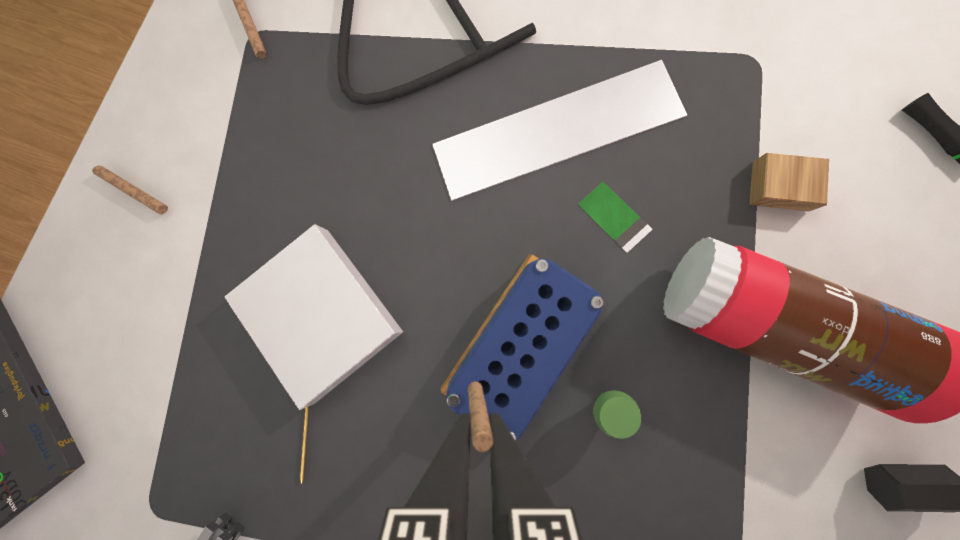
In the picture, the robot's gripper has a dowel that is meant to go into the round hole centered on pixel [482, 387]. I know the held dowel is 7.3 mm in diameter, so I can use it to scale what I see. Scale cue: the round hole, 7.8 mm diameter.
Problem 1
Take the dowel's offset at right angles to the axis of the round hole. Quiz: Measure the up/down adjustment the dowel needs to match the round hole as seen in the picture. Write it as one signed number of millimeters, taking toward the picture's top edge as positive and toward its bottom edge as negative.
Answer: -1 mm

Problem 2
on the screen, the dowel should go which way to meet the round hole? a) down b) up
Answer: a

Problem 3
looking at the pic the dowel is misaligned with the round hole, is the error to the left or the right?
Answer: to the left

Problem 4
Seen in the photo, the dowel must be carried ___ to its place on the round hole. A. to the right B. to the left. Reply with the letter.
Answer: A

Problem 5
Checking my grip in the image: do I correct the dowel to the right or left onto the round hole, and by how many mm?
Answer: Right, 4 mm

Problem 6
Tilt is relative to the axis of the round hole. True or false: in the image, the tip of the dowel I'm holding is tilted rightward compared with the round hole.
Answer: False

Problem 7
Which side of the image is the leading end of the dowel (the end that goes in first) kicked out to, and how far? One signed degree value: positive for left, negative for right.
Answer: 2°

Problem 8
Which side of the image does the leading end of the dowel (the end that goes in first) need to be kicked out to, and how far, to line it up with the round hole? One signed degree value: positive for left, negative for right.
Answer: -2°

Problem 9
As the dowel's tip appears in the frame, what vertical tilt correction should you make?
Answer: Tip tilted down

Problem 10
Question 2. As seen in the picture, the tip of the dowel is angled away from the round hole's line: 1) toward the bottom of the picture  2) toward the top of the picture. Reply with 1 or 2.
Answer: 2

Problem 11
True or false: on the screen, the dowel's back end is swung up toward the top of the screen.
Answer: False
